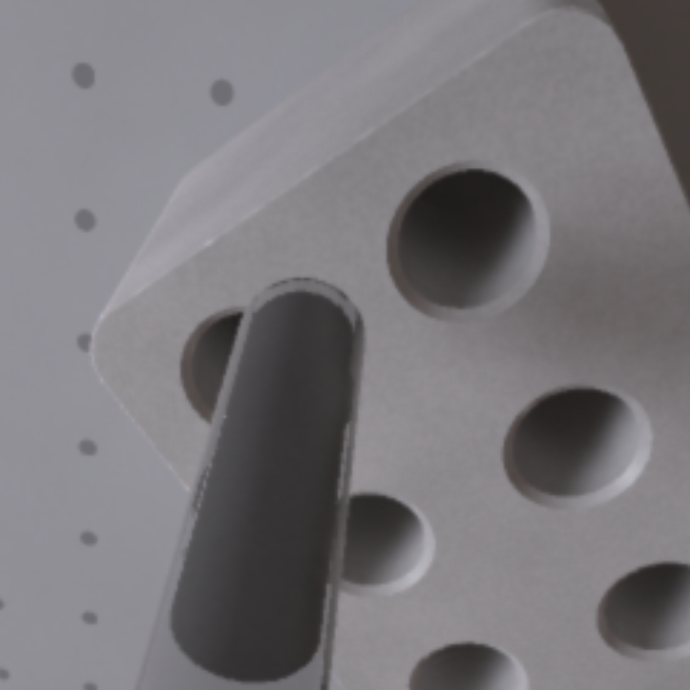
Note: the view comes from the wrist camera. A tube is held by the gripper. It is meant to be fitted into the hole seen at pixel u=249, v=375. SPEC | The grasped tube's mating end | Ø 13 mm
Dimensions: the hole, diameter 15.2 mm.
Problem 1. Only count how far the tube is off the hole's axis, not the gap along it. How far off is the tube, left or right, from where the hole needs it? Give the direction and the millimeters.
4.6 mm right
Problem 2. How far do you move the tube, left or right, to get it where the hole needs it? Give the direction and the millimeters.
4.6 mm left
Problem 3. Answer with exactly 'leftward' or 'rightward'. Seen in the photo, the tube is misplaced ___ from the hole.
rightward
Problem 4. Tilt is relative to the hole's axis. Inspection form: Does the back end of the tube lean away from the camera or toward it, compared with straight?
The back end leans 3° away from the camera.
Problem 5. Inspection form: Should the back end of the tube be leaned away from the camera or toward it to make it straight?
The back end should be leaned 3° toward the camera.
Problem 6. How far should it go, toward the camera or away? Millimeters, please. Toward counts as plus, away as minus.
-14.1 mm
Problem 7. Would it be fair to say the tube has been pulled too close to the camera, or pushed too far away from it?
pulled
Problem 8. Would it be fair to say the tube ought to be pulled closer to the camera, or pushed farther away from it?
pushed
